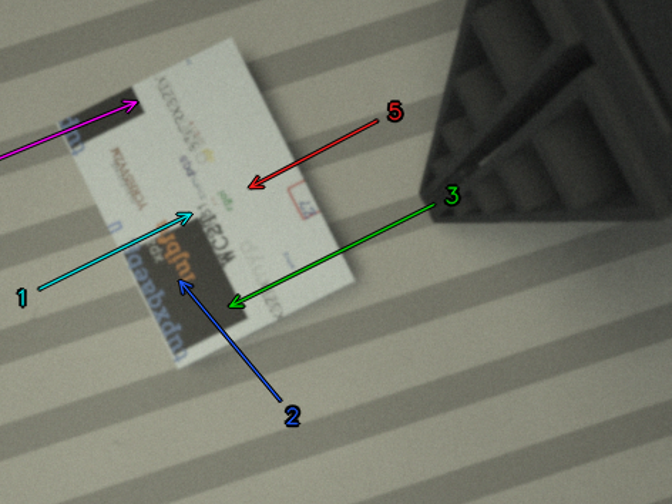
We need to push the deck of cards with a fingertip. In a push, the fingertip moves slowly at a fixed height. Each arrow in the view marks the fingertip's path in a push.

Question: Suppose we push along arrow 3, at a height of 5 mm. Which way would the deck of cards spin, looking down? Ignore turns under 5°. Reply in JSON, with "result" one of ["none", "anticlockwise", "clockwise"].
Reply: {"result": "clockwise"}

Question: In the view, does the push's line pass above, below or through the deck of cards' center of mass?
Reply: Below it

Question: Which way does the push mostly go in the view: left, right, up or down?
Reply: left
